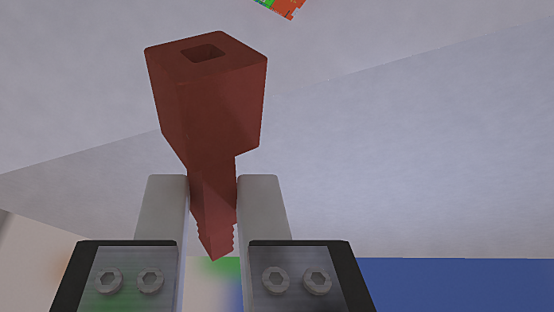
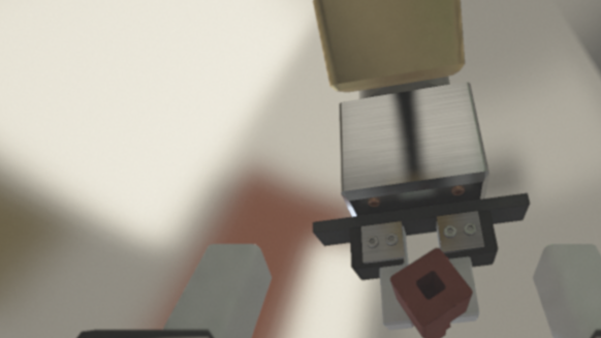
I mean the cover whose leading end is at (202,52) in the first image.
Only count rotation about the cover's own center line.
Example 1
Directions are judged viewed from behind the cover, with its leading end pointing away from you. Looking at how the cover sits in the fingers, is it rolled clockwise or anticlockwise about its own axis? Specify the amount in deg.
28° clockwise
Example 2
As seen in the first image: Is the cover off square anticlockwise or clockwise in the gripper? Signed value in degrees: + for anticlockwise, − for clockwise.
28
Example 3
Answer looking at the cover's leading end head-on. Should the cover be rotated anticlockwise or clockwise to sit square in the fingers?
clockwise
